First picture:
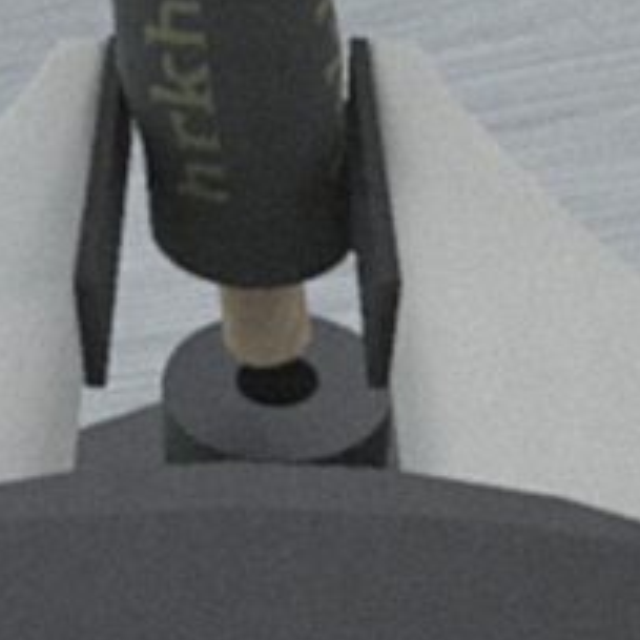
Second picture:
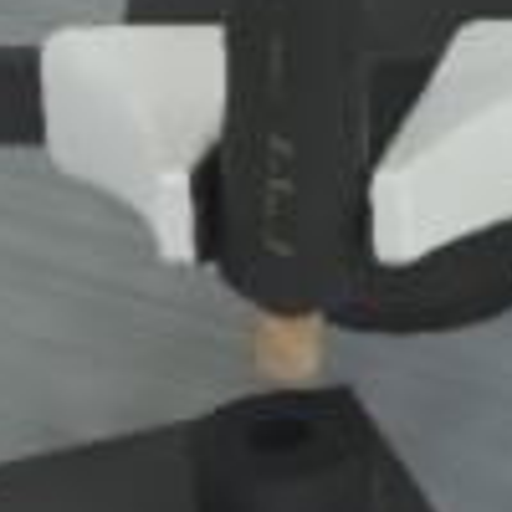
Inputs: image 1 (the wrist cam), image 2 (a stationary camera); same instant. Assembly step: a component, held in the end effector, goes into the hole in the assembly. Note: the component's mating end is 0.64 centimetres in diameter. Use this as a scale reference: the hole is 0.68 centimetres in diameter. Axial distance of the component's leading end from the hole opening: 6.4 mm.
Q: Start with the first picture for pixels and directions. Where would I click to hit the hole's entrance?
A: (277, 379)

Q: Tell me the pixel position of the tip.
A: (268, 339)

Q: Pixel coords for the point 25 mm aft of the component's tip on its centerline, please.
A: (224, 33)

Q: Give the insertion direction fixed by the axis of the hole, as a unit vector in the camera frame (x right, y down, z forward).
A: [-0.01, 0.87, 0.50]

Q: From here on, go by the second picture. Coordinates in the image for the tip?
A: (287, 363)

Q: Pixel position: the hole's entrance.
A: (279, 435)

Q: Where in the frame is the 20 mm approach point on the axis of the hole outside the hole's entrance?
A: (259, 255)

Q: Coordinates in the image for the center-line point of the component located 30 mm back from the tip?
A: (295, 89)

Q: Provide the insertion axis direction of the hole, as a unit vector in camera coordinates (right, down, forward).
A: [0.11, 0.84, 0.53]

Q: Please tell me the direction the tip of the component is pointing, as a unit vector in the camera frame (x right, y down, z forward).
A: [-0.01, 0.83, 0.56]

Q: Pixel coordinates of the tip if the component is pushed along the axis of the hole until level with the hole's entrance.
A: (293, 419)

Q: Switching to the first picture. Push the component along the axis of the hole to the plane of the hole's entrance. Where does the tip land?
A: (267, 404)

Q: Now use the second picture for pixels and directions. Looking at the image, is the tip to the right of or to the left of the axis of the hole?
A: Right

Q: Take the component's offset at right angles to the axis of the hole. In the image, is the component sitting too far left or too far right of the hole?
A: Right

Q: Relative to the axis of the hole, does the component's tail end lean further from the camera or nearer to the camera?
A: Nearer

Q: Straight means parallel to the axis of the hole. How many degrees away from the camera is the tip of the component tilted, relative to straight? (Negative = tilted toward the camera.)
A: 2°

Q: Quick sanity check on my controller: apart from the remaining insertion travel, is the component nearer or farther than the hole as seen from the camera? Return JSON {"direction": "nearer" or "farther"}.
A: {"direction": "farther"}

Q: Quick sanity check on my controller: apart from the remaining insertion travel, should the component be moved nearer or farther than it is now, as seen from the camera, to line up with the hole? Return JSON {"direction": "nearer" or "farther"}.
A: {"direction": "nearer"}

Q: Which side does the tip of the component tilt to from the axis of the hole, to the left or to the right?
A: Left

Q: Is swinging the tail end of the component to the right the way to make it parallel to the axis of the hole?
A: No
